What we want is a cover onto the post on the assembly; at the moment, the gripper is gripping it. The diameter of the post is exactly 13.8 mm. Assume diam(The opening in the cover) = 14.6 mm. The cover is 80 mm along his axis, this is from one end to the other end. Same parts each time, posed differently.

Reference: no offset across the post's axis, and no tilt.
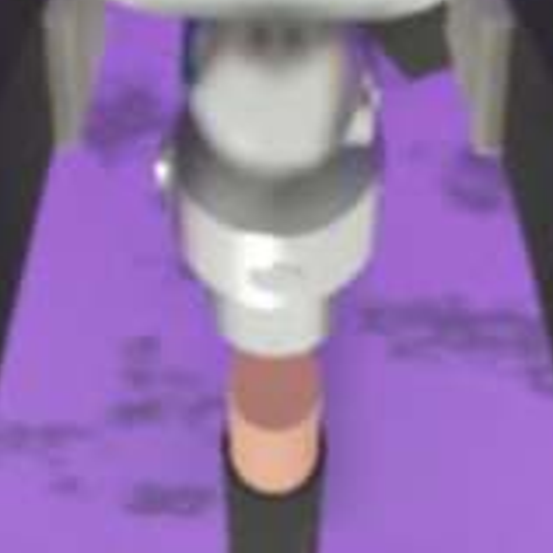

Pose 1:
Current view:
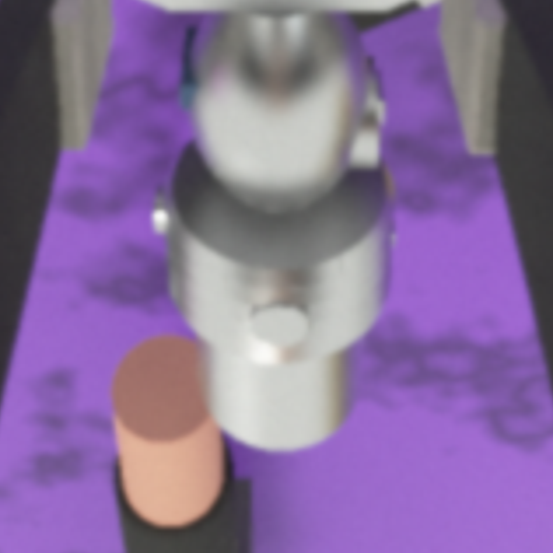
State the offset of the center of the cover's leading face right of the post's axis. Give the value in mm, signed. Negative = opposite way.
14.4

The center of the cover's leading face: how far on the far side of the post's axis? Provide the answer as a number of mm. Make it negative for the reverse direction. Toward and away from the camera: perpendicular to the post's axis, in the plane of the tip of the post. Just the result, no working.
-4.2

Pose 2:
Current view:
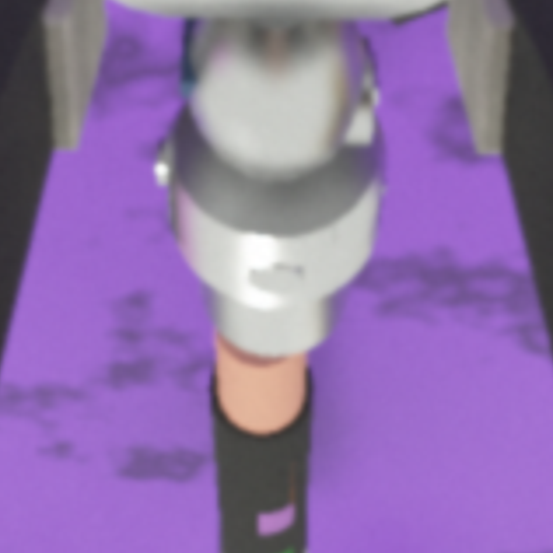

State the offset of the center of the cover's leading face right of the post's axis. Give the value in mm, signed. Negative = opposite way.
1.9

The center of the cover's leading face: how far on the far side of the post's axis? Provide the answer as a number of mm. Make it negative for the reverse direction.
-6.2

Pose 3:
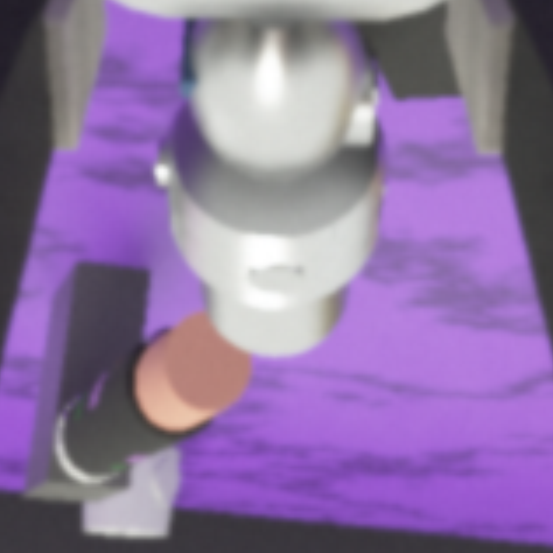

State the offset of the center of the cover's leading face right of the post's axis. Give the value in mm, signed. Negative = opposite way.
0.5

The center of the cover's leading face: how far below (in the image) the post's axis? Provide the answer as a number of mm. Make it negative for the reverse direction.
-4.6

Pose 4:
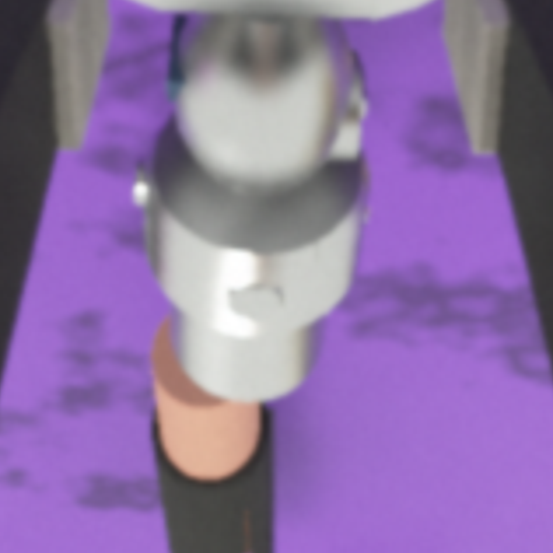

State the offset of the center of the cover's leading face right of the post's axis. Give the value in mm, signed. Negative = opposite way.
5.7

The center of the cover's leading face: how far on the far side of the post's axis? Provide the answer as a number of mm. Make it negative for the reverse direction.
0.1

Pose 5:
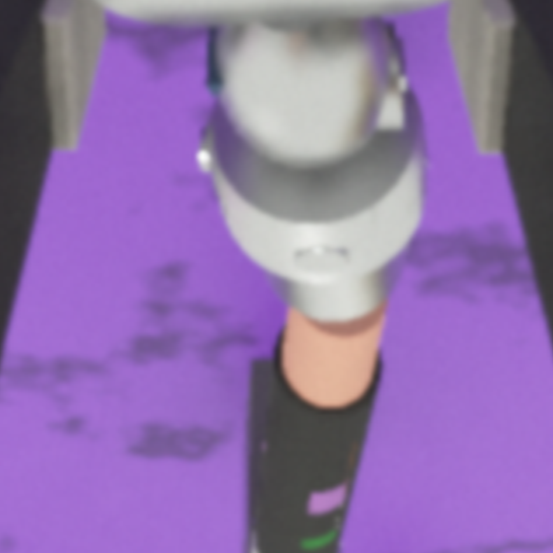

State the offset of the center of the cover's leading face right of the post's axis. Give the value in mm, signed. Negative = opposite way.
-2.0

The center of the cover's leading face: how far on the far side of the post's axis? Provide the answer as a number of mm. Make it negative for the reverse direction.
-0.9

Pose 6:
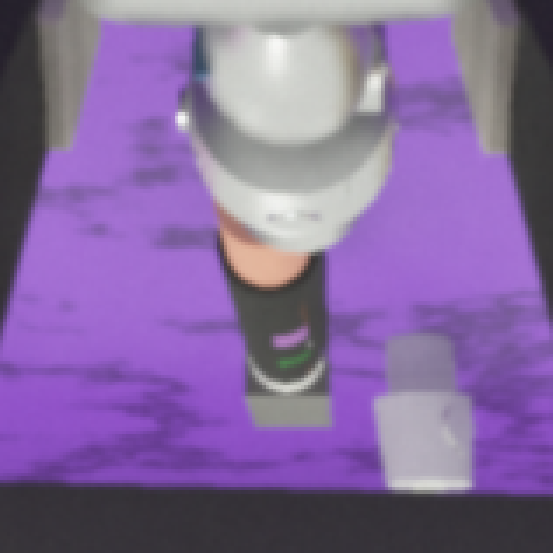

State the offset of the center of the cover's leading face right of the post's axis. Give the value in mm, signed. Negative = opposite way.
5.6

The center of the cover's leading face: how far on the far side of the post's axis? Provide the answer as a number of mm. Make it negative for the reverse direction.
-0.6

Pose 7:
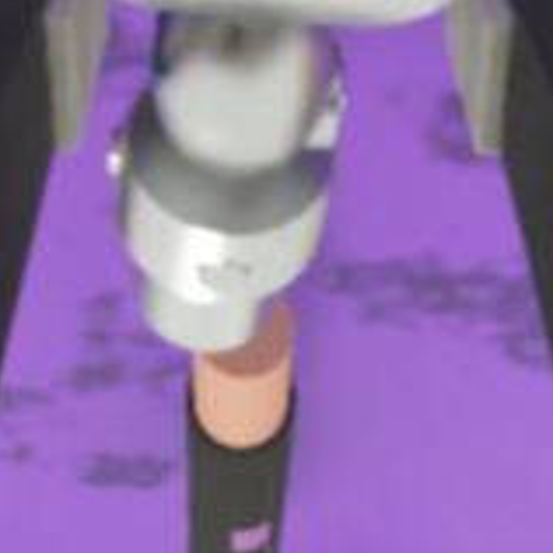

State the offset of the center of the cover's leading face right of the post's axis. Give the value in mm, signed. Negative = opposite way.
-5.1

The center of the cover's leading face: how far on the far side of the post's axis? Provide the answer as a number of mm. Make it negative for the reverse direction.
0.3
